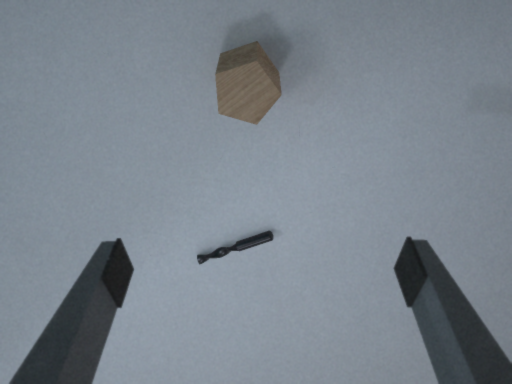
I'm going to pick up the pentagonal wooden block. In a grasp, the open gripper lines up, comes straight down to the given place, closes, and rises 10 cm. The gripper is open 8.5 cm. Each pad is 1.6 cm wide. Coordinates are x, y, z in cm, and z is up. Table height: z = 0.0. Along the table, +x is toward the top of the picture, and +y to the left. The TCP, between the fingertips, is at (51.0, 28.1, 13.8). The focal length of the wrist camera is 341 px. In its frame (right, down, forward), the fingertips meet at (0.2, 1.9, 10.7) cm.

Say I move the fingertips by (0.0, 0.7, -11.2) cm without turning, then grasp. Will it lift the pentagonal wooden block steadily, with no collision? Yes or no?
Yes
